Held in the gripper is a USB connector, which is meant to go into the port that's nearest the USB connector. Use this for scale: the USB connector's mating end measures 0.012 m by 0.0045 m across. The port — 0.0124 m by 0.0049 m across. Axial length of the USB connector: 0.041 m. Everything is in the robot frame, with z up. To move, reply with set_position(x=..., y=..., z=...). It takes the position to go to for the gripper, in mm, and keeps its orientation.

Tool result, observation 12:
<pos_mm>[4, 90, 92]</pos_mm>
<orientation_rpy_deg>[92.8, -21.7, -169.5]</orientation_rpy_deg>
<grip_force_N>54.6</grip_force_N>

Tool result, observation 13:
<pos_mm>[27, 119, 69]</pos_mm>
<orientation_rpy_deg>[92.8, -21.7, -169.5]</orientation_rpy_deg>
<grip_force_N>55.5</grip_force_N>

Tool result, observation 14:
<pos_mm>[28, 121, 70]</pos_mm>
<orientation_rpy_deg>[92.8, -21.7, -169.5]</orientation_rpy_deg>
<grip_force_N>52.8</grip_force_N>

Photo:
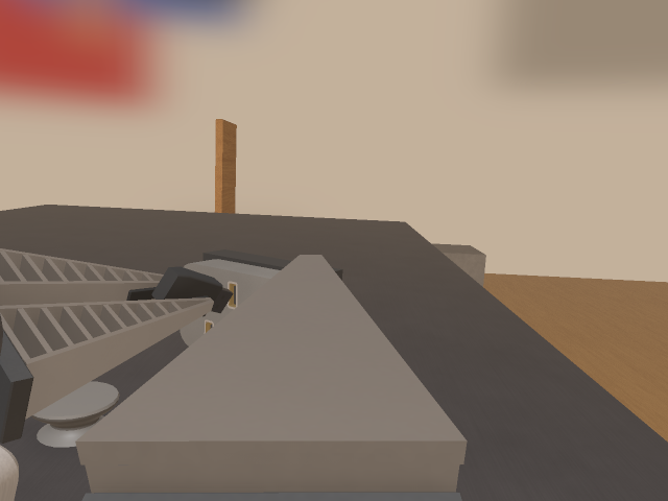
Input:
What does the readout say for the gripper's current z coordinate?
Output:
70 mm
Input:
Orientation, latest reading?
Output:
[92.8, -21.7, -169.5]
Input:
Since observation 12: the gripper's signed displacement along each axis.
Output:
[24, 31, -22]
